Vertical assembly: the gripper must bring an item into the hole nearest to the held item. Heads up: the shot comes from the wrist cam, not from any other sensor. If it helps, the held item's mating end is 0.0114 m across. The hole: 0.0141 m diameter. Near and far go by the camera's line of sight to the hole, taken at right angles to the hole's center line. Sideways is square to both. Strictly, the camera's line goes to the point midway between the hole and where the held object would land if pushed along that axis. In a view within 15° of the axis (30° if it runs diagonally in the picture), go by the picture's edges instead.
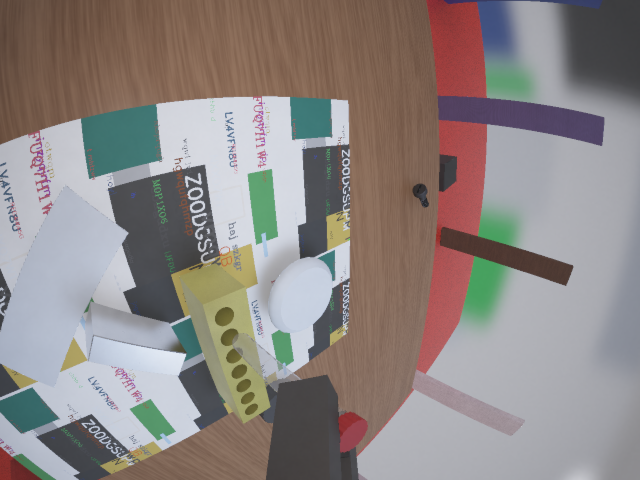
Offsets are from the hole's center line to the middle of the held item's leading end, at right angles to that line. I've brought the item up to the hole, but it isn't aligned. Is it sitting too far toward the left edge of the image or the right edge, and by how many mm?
The left edge, 3 mm
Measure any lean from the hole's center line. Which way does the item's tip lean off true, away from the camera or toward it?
Away
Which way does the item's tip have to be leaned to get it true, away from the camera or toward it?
Toward
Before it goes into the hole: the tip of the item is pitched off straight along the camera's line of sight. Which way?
Away from the lens
